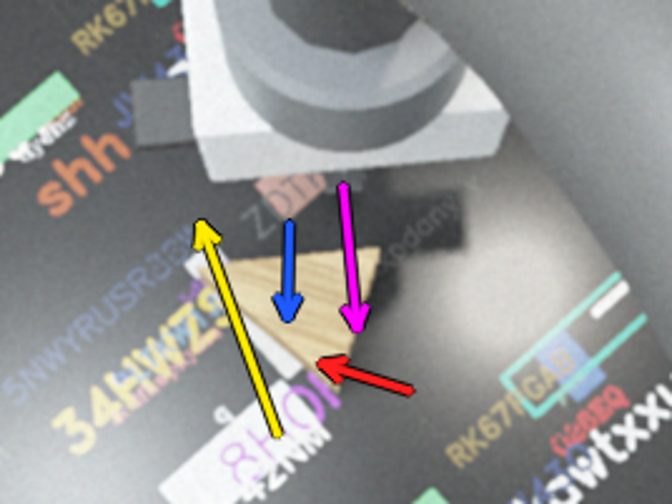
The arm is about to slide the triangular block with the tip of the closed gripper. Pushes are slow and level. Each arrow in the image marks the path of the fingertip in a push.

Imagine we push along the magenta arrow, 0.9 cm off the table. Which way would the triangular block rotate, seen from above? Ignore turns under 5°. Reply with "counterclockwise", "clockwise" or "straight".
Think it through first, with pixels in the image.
The push goes from [343, 186] to [357, 327].
In the image, it goes mostly down.
The center of mass is at [304, 306].
The push's line passes right of the center of mass.
Pushing down, right of the center of mass, turns it clockwise.
Answer: clockwise
